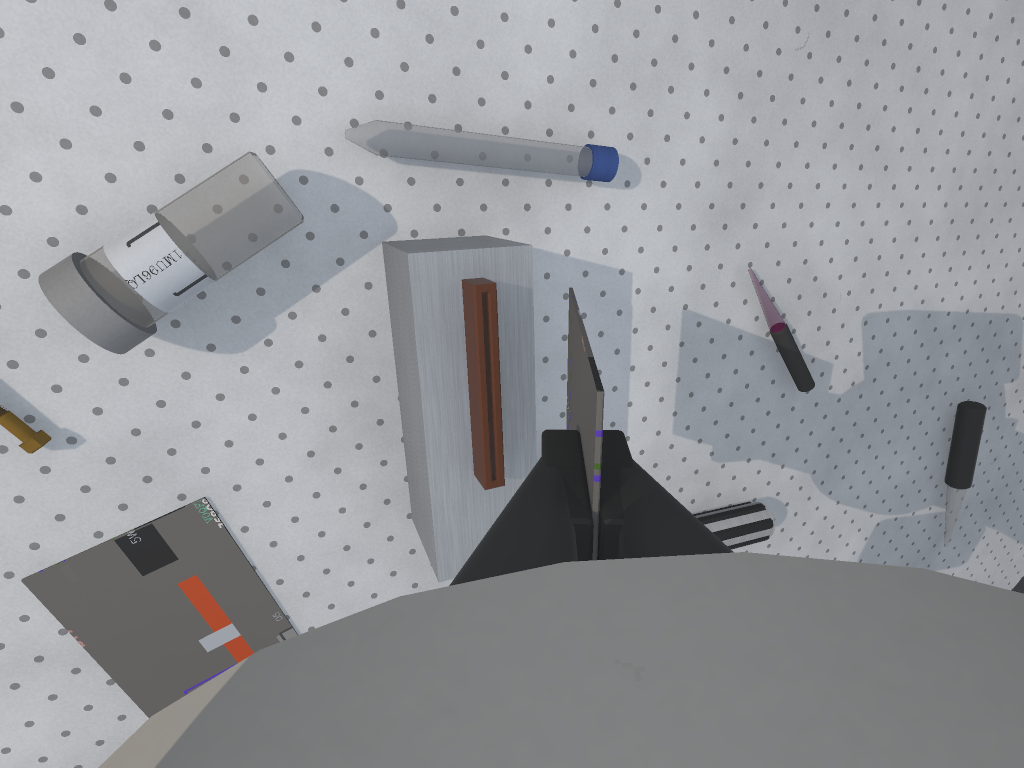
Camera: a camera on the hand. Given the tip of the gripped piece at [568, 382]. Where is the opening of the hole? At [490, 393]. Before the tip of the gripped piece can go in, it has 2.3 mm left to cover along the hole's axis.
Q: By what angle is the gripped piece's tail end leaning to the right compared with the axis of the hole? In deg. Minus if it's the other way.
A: -25

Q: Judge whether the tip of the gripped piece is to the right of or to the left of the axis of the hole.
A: right

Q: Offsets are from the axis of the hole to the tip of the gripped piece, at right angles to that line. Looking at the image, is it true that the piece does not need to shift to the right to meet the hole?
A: Yes

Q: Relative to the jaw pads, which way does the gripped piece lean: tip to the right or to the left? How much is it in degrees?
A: 0°

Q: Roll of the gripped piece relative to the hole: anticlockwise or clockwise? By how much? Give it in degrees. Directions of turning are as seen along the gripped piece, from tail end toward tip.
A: clockwise, 1°

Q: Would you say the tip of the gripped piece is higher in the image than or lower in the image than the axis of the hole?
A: higher

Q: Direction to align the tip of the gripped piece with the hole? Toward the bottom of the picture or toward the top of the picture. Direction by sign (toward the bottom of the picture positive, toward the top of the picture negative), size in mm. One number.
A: 0.7

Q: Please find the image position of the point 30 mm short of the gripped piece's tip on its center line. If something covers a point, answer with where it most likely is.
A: [573, 422]

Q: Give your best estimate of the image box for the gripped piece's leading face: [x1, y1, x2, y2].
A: [565, 292, 572, 464]

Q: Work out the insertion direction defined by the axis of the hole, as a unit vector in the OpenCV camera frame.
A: [-0.39, -0.31, 0.87]

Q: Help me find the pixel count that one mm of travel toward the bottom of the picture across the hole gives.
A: 3.4

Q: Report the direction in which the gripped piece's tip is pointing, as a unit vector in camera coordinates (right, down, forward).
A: [0.04, -0.32, 0.95]

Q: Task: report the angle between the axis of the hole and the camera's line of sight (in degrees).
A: 27°

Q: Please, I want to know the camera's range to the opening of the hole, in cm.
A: 15.4 cm

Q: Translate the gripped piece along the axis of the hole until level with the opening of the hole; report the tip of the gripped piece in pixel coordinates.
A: [565, 380]

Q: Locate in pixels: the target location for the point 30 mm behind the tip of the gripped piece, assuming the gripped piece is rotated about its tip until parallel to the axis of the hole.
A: [626, 420]
